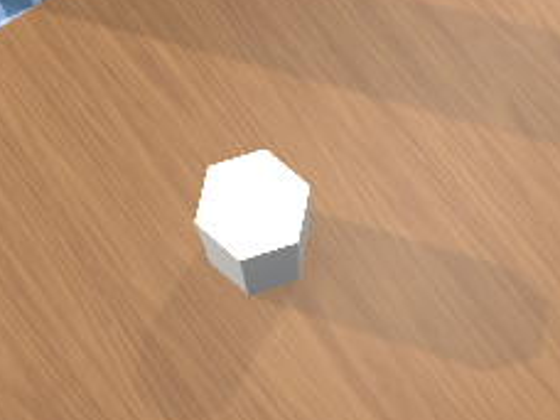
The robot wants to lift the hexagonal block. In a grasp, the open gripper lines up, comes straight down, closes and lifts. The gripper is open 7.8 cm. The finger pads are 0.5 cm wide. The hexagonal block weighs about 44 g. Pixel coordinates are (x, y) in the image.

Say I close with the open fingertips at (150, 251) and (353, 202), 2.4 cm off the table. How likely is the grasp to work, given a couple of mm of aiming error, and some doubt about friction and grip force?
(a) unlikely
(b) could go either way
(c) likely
c
